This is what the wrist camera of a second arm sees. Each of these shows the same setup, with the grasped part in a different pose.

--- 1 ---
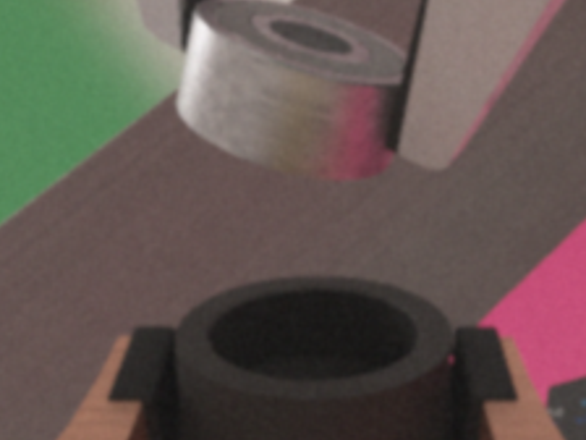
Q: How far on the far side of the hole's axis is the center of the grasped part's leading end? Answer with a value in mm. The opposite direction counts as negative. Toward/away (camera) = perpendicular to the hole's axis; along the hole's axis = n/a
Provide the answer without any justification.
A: 3.3
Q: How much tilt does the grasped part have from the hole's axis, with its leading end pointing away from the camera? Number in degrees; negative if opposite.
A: 9.7
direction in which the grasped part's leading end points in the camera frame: [-0.28, 0.82, 0.49]
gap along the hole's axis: 28.3 mm

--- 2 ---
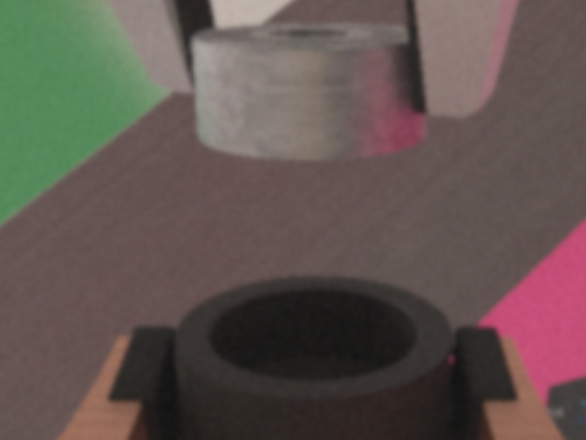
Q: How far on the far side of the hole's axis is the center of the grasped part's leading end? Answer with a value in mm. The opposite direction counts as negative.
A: -0.1
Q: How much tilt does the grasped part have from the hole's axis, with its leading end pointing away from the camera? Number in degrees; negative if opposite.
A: 0.2
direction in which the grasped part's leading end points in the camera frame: [0.00, 0.93, 0.37]
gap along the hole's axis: 28.3 mm

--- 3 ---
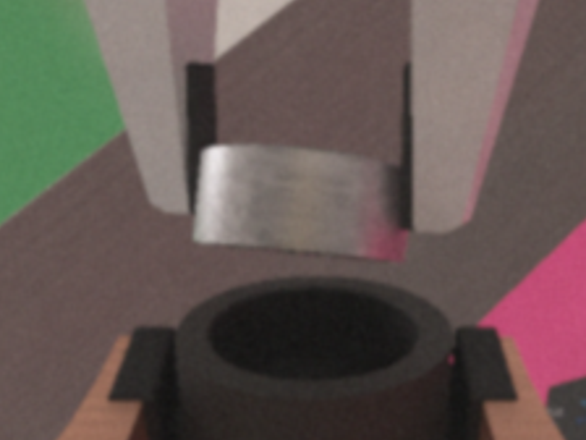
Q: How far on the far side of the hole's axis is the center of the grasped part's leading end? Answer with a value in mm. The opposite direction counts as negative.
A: 1.0
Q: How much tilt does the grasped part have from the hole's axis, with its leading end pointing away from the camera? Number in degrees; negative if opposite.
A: -21.8
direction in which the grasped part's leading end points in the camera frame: [-0.10, 1.00, -0.01]
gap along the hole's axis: 11.1 mm

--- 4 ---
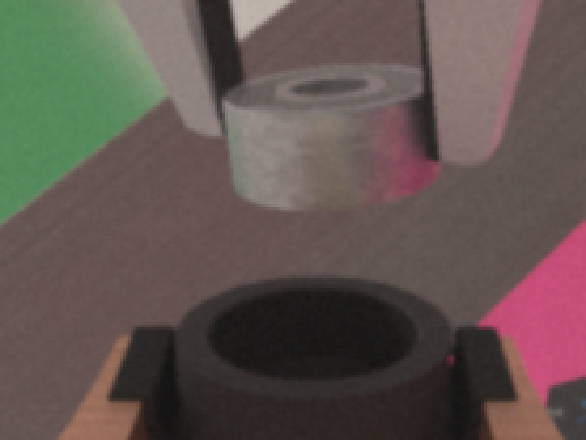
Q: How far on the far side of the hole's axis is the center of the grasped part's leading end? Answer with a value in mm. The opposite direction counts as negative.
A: 7.8
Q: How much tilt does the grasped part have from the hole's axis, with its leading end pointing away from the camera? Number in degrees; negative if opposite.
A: 3.0
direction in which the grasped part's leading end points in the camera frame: [0.08, 0.90, 0.42]
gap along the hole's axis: 20.6 mm

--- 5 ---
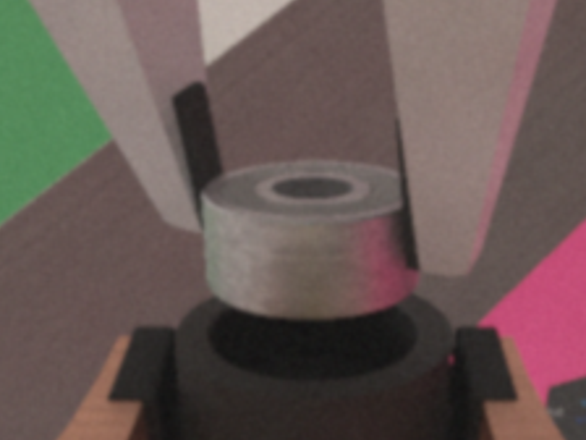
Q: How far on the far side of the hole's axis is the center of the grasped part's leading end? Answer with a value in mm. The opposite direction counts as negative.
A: 0.0
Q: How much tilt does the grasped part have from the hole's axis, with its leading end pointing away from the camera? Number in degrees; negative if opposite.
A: 0.0
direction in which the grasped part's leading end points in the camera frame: [0.00, 0.93, 0.37]
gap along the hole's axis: 8.3 mm

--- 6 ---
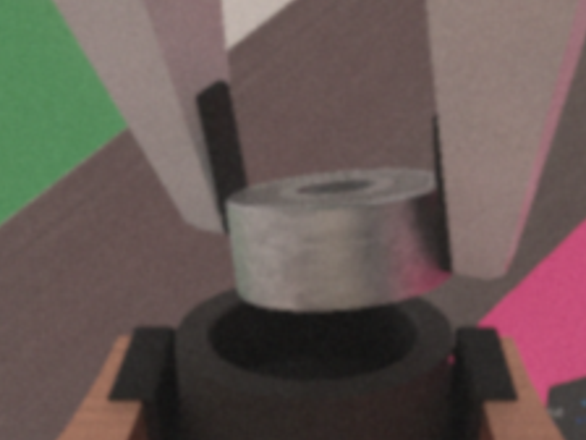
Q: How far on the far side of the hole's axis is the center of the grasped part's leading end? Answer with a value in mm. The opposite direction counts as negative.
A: -2.2
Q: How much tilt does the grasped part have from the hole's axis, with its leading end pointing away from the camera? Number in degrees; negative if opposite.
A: -7.2
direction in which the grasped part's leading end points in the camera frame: [0.10, 0.96, 0.25]
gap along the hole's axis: 8.8 mm

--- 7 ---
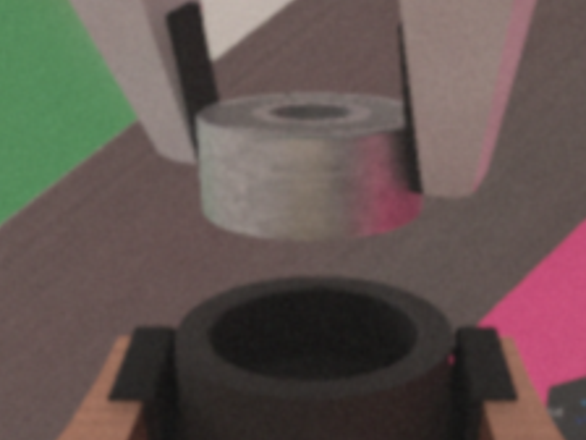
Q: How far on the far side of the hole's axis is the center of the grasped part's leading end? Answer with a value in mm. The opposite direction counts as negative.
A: 0.0
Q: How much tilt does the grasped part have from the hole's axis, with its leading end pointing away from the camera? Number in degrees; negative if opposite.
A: 0.0
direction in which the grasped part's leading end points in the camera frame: [0.00, 0.93, 0.37]
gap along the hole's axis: 18.5 mm

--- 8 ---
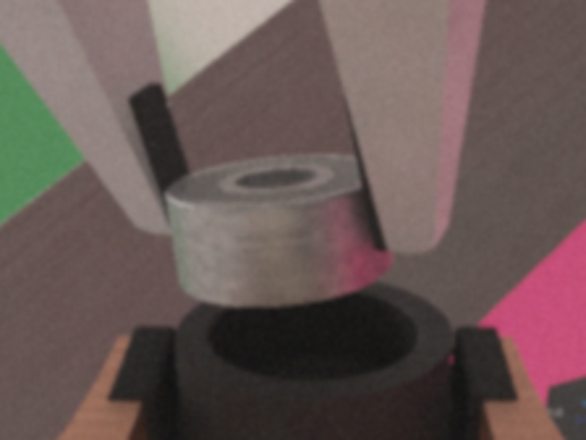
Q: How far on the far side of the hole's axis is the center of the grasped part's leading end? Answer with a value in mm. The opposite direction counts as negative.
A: -0.4
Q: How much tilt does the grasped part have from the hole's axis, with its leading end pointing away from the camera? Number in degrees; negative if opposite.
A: -2.4
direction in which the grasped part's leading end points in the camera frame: [0.08, 0.94, 0.33]
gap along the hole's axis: 9.8 mm
